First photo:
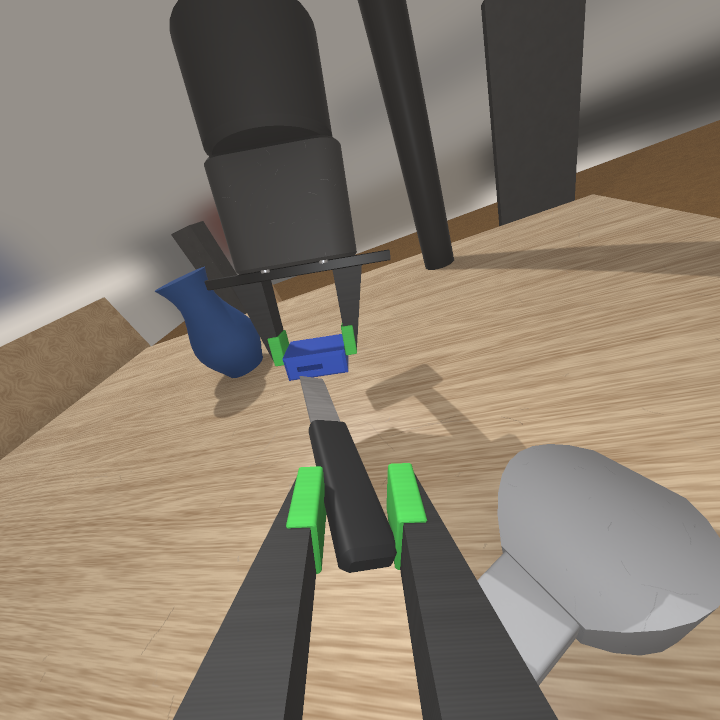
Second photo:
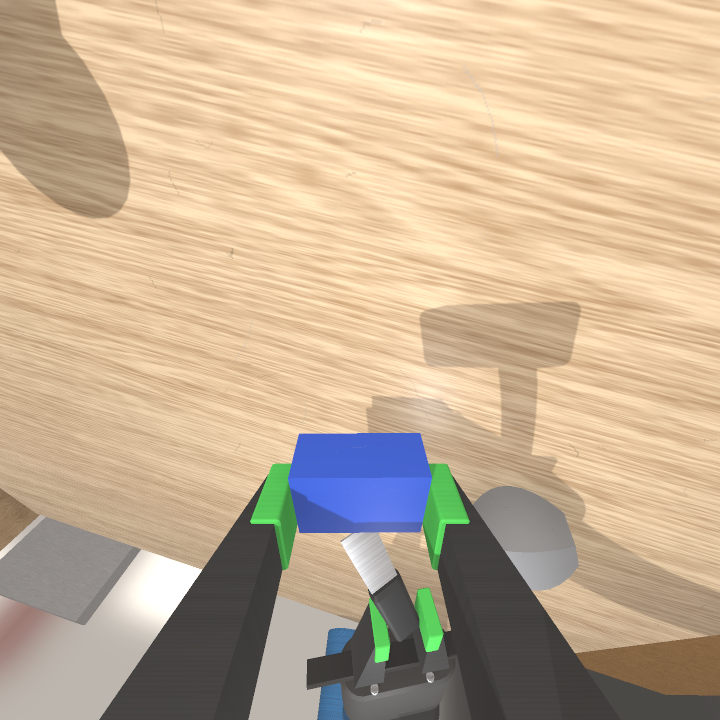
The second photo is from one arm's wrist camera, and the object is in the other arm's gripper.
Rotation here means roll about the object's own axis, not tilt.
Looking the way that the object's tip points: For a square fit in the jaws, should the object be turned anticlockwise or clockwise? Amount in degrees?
18° anticlockwise

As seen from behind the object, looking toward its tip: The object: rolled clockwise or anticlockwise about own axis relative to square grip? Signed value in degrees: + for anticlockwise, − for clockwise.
-18

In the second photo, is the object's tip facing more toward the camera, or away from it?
toward
